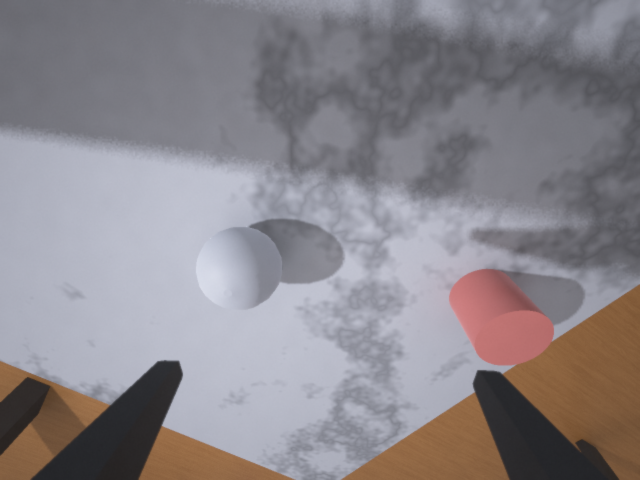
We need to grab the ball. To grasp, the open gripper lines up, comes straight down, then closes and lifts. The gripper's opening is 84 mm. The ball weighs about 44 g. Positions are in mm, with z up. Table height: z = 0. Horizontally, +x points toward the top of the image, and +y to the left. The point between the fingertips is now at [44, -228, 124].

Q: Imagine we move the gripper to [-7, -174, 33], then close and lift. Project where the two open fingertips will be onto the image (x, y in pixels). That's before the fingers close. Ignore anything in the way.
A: [178, 302] and [307, 305]

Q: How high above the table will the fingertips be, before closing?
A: 33 mm

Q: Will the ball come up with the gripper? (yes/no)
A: no

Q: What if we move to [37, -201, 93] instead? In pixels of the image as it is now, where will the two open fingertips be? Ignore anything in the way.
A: [151, 311] and [364, 317]

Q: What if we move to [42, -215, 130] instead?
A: [123, 390] and [432, 401]

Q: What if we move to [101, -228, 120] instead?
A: [130, 169] and [534, 174]
